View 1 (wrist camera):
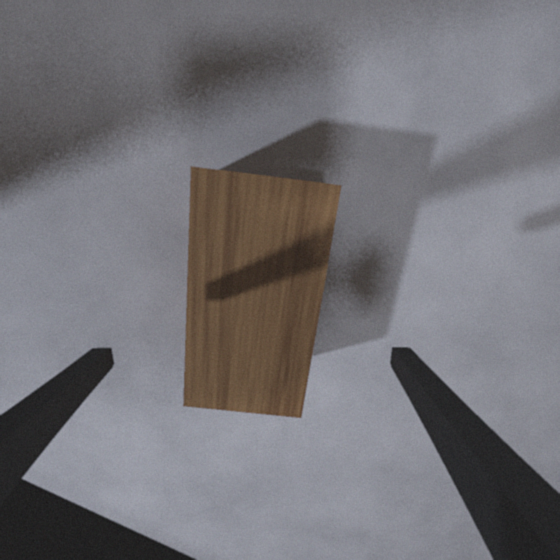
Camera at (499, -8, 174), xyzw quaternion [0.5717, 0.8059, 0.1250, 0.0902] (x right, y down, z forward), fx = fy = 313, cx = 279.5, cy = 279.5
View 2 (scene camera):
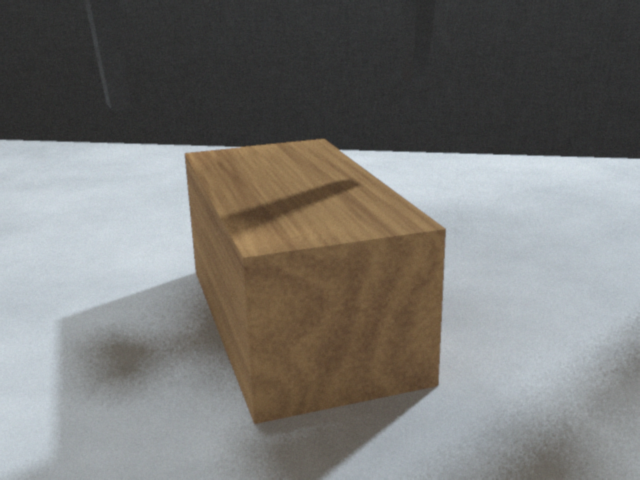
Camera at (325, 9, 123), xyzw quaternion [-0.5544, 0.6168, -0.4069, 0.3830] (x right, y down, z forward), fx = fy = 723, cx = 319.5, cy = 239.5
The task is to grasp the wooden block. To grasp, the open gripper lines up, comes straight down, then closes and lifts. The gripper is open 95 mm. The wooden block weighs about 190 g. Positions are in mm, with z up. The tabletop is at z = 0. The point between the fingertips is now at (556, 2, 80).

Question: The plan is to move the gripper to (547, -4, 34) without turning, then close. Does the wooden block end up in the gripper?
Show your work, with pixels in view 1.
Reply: Open fingertips: (153, 284) and (354, 284)
Their height above the table: 34 mm
Way in: clear.
The fingers overlap it by 17 mm from their tips.
Width at the pads: 57 mm
Once gripped, the pads press on it about 5° from head-on.
Weight: about 190 g
Center of mass: (257, 288), 6 mm horizontally from the middle of where it's gripped
The pads can hold that.
Answer: Yes.
